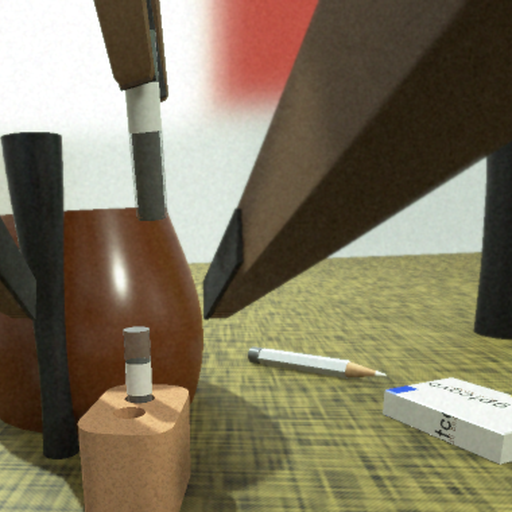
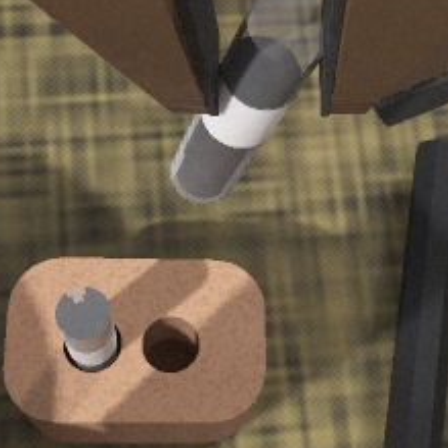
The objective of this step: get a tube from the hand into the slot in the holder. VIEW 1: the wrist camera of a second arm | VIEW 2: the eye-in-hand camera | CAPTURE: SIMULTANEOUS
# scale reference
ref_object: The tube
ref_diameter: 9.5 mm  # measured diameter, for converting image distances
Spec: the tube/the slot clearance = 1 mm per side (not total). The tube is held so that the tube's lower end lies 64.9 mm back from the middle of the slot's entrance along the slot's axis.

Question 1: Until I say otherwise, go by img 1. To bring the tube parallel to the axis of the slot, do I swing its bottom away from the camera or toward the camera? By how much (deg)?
toward, 9°

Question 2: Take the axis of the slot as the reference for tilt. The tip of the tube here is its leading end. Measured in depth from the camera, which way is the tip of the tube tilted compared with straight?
Away from the camera

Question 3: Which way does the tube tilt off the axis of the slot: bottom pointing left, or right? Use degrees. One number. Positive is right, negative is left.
3

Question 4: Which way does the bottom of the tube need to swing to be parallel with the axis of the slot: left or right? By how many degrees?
left, 3°

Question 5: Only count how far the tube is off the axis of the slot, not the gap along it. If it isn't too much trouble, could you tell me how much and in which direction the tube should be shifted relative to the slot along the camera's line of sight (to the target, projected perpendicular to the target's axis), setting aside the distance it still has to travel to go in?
6.6 mm away from the camera
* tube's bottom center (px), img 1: (152,218)
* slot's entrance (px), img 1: (129,412)
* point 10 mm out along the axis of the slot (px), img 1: (127,385)
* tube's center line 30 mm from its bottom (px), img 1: (143,108)
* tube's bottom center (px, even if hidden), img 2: (201,175)
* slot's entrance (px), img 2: (170,344)
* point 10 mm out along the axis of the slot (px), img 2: (171,333)
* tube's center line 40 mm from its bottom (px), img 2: (271,57)
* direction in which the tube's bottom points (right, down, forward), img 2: [-0.28, 0.31, 0.91]
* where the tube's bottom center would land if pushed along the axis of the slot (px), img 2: (191,287)
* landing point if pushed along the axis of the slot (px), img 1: (160,418)
